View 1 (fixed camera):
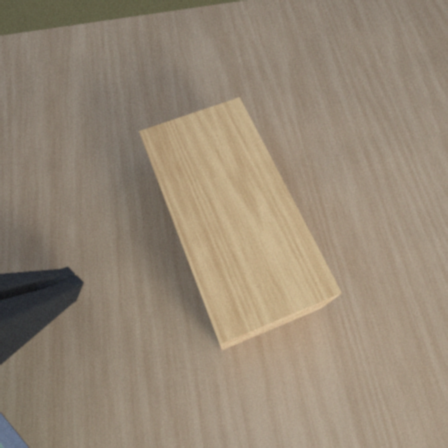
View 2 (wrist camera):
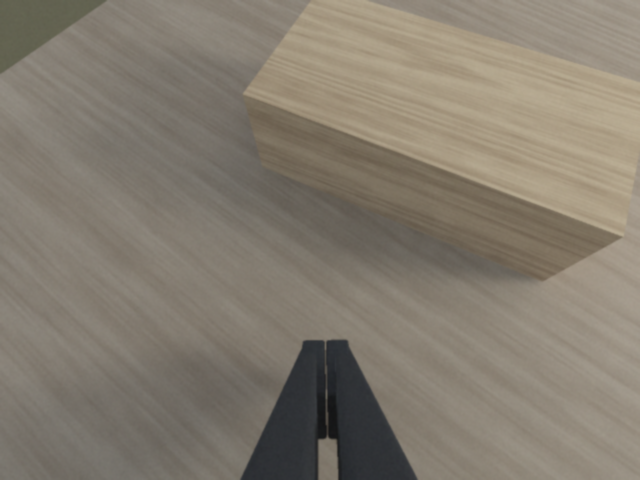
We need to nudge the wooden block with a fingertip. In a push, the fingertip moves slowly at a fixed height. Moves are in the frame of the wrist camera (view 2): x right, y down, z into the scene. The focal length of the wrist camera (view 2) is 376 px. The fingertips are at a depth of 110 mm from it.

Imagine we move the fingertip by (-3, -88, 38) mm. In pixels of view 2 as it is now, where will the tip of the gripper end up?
(316, 106)

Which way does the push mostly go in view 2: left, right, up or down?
up

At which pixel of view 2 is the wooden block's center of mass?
(429, 132)

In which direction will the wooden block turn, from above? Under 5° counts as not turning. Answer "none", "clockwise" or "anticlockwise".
clockwise
